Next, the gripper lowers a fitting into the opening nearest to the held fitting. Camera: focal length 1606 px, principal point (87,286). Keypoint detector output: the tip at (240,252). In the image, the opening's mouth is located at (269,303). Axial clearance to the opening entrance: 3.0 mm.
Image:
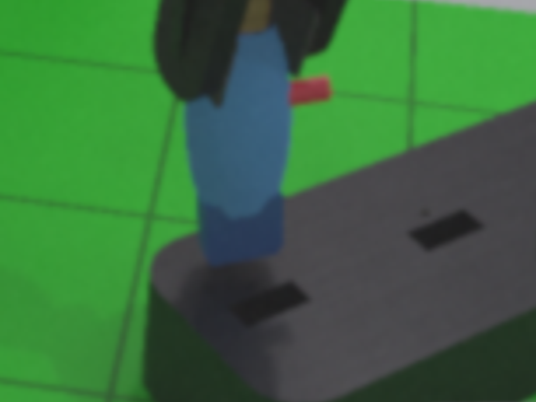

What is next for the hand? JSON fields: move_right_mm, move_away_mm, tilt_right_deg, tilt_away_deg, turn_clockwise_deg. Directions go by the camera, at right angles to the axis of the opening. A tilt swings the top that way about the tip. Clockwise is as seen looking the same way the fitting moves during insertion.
{"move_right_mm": 6.6, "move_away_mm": -9.6, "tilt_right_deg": 7, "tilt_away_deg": -5, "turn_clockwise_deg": -20}
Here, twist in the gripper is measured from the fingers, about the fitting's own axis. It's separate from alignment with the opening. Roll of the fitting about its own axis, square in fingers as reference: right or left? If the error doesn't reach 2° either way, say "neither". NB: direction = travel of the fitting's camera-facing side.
Left
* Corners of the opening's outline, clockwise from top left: (226,307), (291,280), (312,300), (247,328)
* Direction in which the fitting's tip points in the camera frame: [0.07, 0.81, 0.59]
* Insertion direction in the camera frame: [-0.03, 0.74, 0.67]
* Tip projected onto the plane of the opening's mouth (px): (238,264)
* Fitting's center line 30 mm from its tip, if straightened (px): (256,121)
